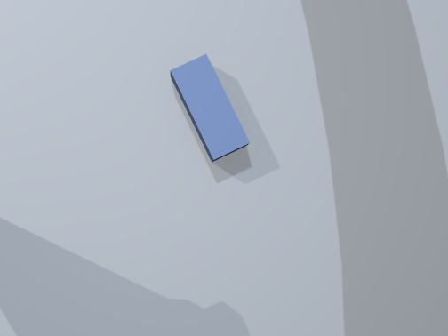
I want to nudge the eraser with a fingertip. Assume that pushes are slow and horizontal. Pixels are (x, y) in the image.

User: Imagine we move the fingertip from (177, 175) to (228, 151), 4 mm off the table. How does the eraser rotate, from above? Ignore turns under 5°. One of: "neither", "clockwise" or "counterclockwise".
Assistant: counterclockwise
